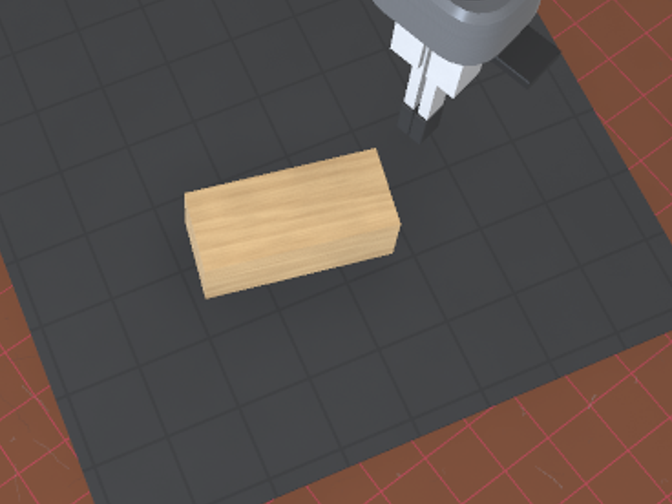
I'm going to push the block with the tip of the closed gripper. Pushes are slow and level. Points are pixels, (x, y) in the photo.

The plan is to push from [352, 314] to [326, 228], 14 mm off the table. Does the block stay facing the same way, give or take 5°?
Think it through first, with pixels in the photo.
In the photo, it goes mostly up.
The center of mass is at [290, 223]. Projected to the push's height, it's at [289, 227].
The push's line passes right of the center of mass.
Pushing up, right of the center of mass, turns it counterclockwise.
Answer: No.
